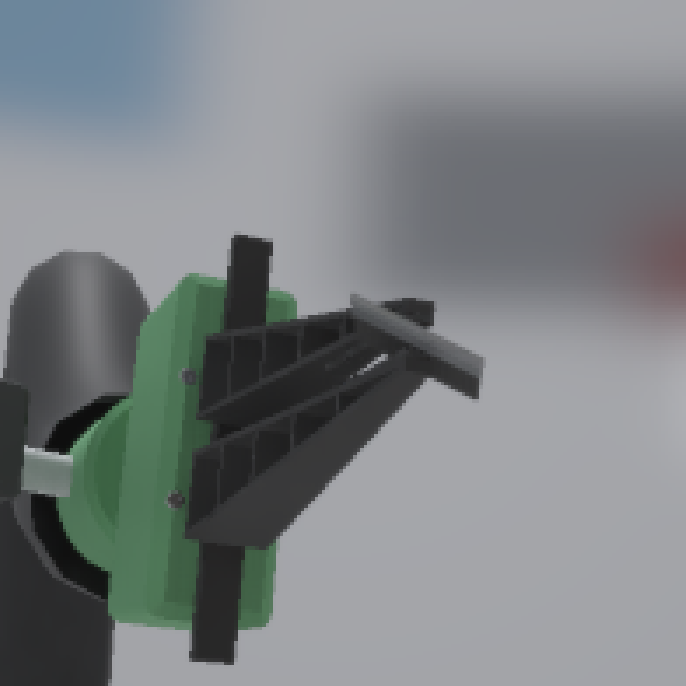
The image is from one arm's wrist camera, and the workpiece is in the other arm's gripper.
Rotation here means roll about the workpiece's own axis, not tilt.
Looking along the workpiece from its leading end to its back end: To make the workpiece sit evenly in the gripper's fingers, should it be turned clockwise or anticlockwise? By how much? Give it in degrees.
24.9° anticlockwise
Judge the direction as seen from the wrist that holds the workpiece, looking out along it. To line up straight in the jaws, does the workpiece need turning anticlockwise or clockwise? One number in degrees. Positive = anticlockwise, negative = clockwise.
-24.9
